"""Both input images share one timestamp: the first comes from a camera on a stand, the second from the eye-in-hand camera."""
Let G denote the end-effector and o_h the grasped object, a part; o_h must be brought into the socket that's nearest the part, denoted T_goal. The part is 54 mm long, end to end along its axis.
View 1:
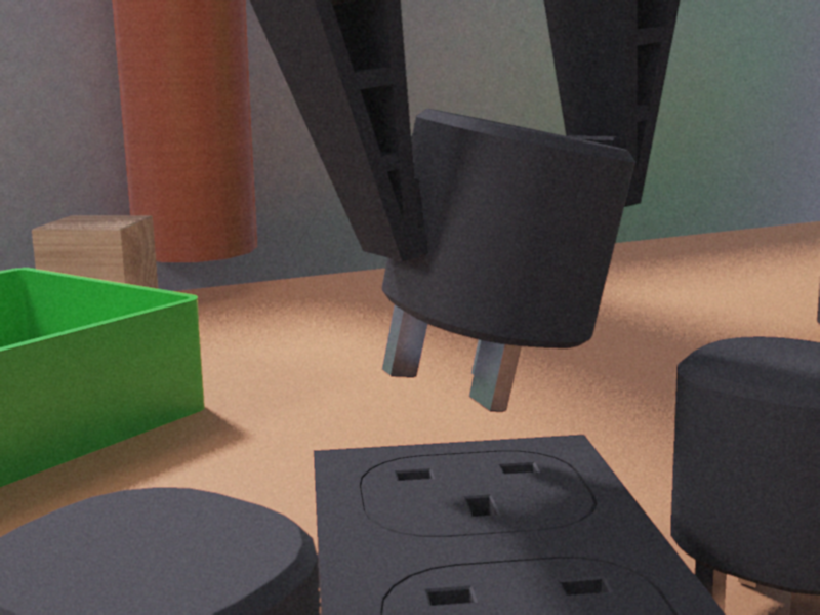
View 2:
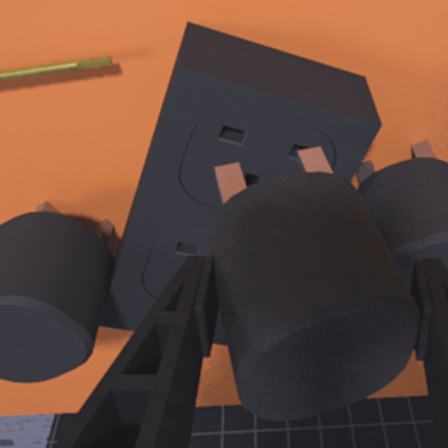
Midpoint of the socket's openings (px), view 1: (474, 489)
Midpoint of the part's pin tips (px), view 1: (467, 392)
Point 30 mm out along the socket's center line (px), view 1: (474, 344)
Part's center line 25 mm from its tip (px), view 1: (493, 273)
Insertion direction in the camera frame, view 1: [0.02, 0.97, 0.23]
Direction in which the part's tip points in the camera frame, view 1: [-0.20, 0.96, 0.20]
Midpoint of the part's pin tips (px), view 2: (269, 186)
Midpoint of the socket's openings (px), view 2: (257, 168)
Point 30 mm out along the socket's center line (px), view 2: (260, 241)
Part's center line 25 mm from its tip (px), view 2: (294, 258)
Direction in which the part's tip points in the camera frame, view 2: [-0.29, -0.61, 0.74]
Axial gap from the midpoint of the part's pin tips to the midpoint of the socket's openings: 17 mm
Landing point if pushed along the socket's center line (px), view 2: (267, 147)
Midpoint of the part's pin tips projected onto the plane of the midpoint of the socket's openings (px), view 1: (467, 473)

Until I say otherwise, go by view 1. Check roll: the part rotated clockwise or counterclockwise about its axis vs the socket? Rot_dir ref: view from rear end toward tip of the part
Counterclockwise

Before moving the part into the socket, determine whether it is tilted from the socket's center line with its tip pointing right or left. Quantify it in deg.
12° left

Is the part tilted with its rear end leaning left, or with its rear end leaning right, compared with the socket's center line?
Right

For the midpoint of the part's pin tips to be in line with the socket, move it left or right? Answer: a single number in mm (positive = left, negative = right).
-1

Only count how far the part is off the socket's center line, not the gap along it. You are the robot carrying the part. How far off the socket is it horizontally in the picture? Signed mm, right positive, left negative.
-1 mm

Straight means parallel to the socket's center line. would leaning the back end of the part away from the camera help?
no

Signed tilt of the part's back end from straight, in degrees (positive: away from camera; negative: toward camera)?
+2°

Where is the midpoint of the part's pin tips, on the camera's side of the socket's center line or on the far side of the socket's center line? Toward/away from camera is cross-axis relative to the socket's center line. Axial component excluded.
Far side

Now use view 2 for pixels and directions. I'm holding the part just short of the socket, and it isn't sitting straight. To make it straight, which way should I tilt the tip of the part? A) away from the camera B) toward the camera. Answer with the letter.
A

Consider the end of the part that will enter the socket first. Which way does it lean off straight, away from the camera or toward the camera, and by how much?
Toward the camera, 4°

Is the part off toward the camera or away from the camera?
toward the camera

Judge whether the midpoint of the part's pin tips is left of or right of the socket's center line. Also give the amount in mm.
3 mm right

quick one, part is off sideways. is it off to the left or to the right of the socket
to the right
